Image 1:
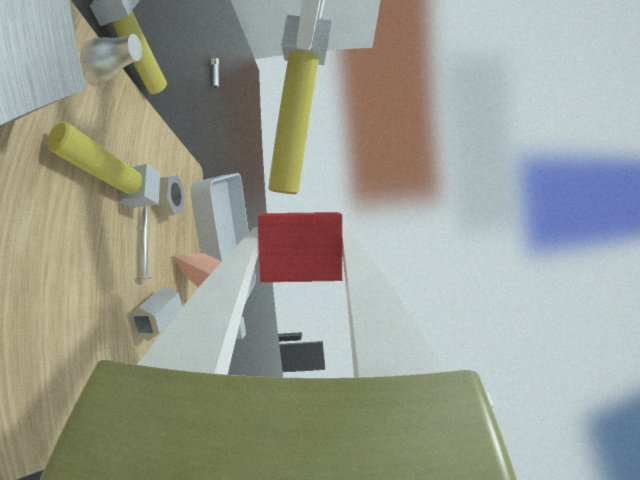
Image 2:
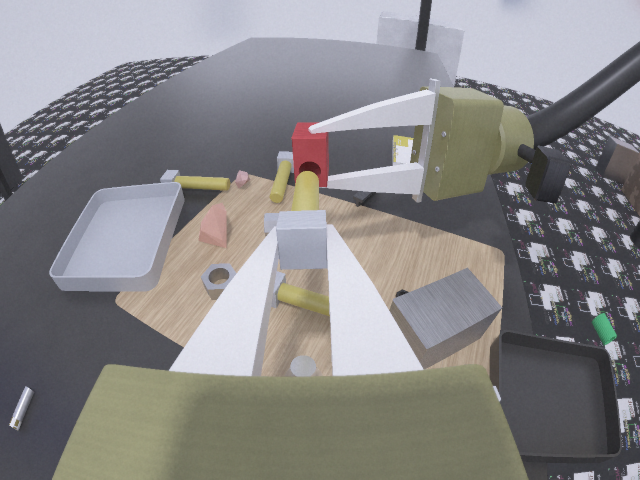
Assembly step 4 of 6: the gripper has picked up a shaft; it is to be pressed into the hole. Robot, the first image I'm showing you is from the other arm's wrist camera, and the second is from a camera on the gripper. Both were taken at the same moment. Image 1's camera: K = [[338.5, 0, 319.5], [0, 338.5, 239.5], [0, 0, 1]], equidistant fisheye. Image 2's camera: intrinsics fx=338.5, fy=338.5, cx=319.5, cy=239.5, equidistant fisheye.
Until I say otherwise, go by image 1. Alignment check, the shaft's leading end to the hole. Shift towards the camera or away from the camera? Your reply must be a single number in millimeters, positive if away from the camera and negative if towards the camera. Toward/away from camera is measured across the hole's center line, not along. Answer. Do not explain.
-1.0
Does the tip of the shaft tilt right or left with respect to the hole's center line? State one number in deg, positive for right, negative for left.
-9
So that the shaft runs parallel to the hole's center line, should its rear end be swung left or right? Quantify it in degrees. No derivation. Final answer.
Left, 9°
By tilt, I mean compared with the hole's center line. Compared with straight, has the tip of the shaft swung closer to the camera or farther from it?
farther
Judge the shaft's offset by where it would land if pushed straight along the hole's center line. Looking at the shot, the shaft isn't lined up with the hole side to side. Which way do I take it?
Right
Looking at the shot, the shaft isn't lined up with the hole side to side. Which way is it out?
Left
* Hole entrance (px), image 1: (287, 213)
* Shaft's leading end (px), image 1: (283, 192)
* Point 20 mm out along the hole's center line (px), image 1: (287, 176)
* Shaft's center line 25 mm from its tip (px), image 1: (289, 147)
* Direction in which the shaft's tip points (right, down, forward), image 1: [-0.14, 0.97, 0.17]
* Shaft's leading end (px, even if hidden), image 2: (307, 181)
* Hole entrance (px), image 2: (309, 171)
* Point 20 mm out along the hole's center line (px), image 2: (307, 184)
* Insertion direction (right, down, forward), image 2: [0.07, -0.63, 0.78]
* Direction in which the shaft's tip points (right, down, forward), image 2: [-0.01, -0.50, 0.87]
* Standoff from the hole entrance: 11.1 mm
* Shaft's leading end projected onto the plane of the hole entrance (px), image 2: (308, 174)
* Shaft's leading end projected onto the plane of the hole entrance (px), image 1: (283, 213)
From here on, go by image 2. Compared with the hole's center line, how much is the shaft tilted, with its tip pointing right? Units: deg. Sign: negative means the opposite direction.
-2
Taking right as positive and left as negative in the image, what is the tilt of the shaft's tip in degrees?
-2°
